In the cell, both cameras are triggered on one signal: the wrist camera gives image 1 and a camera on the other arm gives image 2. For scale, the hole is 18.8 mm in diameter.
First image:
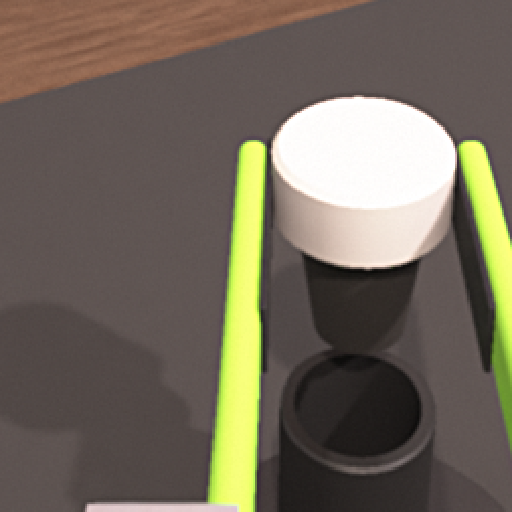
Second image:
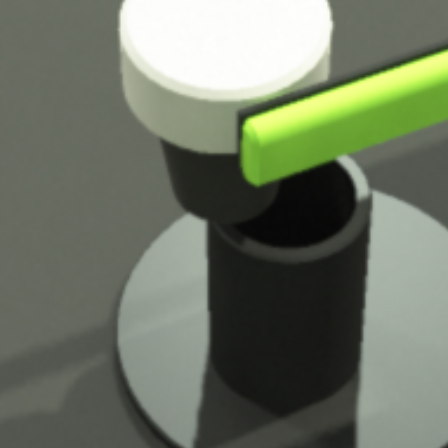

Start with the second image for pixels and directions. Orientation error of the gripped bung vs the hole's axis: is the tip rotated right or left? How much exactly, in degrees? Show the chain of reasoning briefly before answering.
Tip at (224, 182)
30 mm back along its center line: (225, 25)
If it were straight, that would be at (223, 22)
The difference has a component of 2.0 px right
At about 8.16 px/mm, that's 2.0 / 8.16 = 0.2 mm
Its top leans asin(0.2 / 30) = 0° that way
So: 0 deg
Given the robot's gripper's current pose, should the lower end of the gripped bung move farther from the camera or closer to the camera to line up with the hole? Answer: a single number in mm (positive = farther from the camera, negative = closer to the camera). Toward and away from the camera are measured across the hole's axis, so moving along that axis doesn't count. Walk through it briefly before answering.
The second image: tip at (224, 182), hole at (288, 195)
The first image: tip at (358, 318), hole at (357, 403)
Let g be the gap along the axis, d the offset away from the second image's camera, and s the offset to the right in the second image
s ≈ -8.7 mm
In the second image it looks 1.6 mm out along the axis: 0.65 g + 0.76 d + 0.02 s = 1.6
In the first image it looks 11.6 mm out along the axis: 0.68 g - 0.25 d - 0.69 s = 11.6
Solving: g = 6.9 mm, d = -3.6 mm
So: +3.6
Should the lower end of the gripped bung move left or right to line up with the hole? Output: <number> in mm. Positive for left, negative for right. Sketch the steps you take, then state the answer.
Tip at (224, 182), hole at (288, 195)
Gap along the axis ≈ 7.0 mm
Pushed straight in, it lands at (225, 215)
Its miss has a component of 63.5 px left
Scale that way ≈ 7.33 px/mm
Offset = 63.5 / 7.33 = 8.7 mm
So: -8.7
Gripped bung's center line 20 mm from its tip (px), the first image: (361, 211)
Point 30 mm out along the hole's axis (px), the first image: (366, 236)
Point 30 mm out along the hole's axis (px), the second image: (292, 41)
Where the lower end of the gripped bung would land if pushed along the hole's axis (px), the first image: (357, 354)
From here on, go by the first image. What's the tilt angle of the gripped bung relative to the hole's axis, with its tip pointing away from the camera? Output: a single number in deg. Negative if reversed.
0
